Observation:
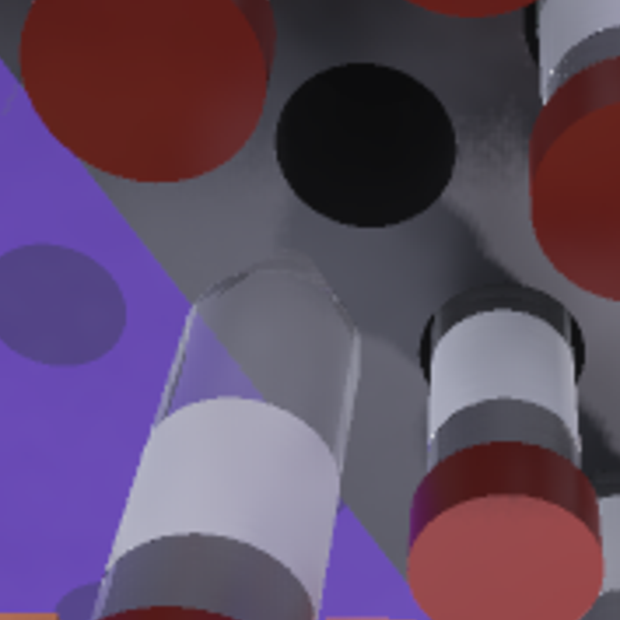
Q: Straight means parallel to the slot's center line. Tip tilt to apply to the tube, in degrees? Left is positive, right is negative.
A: +2°
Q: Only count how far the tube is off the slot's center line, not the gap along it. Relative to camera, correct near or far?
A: Near
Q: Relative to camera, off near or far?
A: Far
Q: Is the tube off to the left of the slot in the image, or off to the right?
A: It's off to the left.
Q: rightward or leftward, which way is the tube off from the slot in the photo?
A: leftward
